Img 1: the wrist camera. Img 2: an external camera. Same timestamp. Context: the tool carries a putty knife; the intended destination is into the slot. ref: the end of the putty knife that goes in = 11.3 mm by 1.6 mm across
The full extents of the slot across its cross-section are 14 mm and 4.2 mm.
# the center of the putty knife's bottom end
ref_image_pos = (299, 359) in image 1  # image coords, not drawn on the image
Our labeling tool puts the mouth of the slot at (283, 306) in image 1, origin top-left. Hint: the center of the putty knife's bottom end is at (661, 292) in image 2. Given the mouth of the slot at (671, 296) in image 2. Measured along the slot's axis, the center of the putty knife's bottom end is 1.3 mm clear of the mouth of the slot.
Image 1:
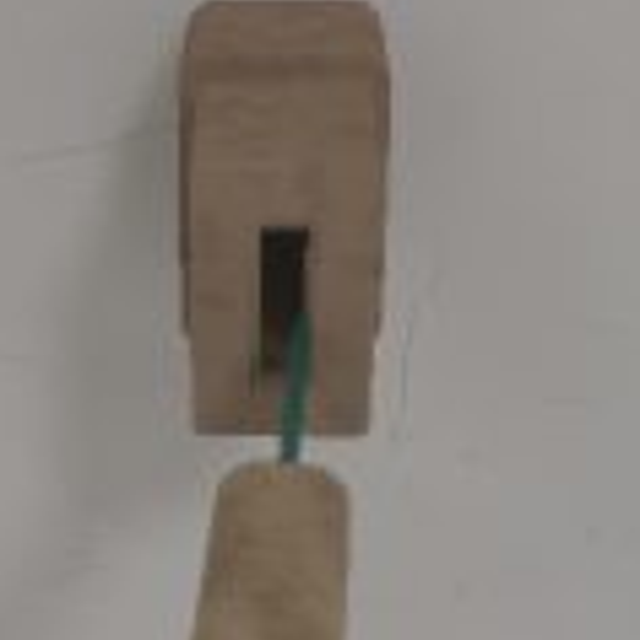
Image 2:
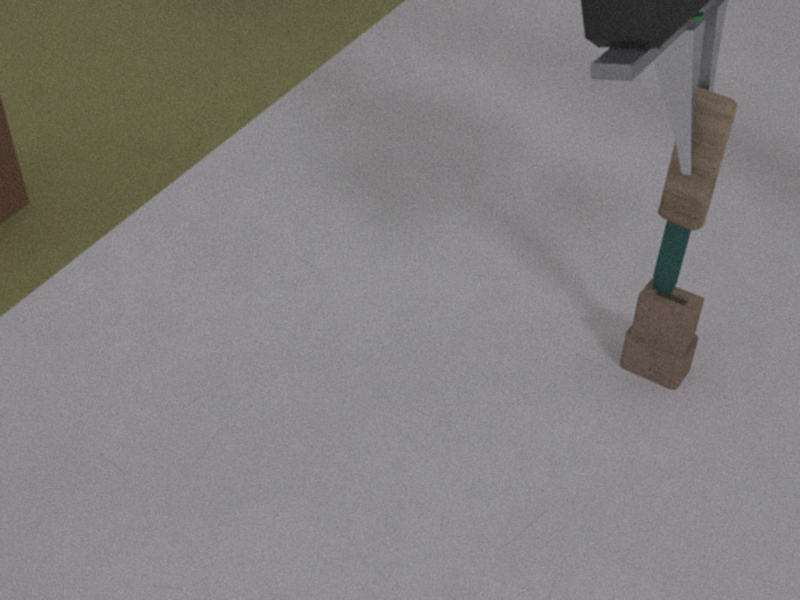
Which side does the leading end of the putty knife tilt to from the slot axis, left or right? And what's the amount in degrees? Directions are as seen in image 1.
Right, 2.9 degrees
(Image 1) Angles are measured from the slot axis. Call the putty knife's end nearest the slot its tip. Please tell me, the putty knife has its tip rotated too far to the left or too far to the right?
Too far to the right.
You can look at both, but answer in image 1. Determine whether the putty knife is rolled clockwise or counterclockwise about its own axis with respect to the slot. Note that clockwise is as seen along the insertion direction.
Clockwise
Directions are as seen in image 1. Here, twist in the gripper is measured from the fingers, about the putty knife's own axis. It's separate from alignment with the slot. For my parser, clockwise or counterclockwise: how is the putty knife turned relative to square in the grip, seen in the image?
clockwise
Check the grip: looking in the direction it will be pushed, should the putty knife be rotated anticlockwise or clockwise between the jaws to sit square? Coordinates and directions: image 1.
It should be rotated anticlockwise between the jaws.
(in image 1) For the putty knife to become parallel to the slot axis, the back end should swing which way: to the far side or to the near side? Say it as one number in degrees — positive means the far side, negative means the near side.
0.6
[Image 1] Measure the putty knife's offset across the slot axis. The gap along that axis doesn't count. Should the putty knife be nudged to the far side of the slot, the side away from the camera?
No
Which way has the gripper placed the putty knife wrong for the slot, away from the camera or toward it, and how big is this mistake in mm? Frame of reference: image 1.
Away from the camera, 4.6 mm.
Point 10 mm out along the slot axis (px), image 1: (283, 352)
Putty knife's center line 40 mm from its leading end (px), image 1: (275, 578)
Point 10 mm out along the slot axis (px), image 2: (675, 279)
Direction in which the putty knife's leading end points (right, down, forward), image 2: [-0.04, 0.79, 0.61]
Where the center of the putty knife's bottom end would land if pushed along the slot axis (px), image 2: (660, 294)
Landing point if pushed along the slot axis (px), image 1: (299, 353)
